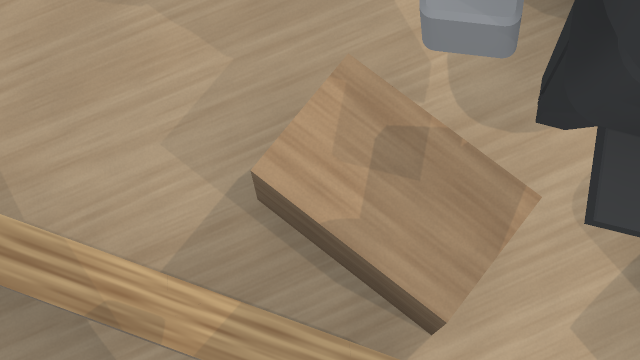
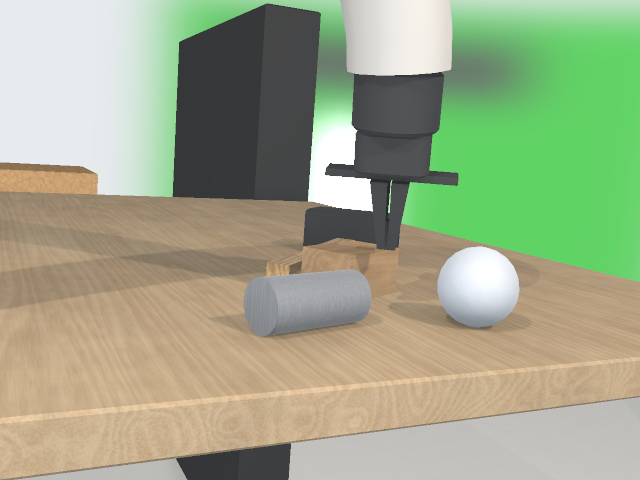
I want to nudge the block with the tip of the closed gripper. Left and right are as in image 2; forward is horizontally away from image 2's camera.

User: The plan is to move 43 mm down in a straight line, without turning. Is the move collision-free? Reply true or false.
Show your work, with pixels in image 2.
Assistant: Path of the gripper's tip: (386, 248) to (382, 299)
Height above the table: 50 mm to 7 mm
Nothing is in the way.
Answer: true
